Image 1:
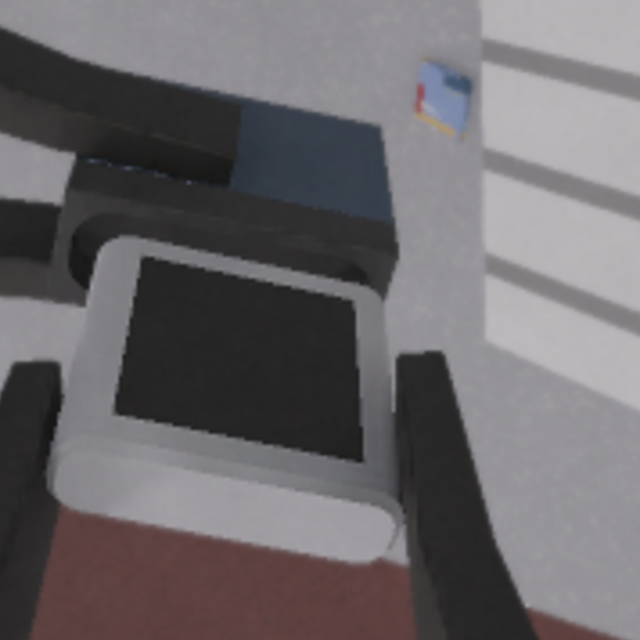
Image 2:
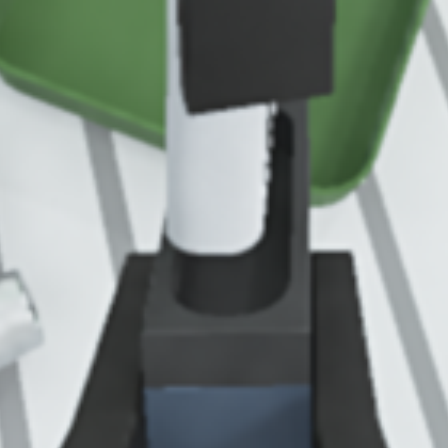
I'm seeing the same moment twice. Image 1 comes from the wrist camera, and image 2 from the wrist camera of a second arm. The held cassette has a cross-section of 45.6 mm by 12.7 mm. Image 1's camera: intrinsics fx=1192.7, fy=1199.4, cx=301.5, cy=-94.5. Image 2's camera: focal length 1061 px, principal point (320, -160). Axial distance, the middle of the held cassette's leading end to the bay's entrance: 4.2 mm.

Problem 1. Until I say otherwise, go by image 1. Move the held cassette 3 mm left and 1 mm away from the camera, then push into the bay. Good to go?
No. Swing the held cassette's back end 3° towards the camera, pivoting on its leading end. Then make that move, and guide it straight in.
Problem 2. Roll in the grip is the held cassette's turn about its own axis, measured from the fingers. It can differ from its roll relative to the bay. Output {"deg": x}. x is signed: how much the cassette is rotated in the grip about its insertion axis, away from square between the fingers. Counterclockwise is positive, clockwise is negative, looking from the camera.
{"deg": -16}
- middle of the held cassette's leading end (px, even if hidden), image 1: (240, 288)
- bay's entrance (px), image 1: (220, 277)
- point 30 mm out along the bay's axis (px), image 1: (207, 415)
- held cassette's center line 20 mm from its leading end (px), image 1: (234, 384)
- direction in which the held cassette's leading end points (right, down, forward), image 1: [0.00, -0.38, 0.92]
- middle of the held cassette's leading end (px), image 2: (226, 158)
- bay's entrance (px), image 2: (238, 194)
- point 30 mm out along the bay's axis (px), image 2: (232, 11)
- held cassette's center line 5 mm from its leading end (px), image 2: (227, 128)
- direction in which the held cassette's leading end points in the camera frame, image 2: [-0.05, 0.95, 0.30]
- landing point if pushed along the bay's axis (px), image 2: (227, 182)
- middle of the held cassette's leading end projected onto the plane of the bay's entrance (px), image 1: (241, 271)
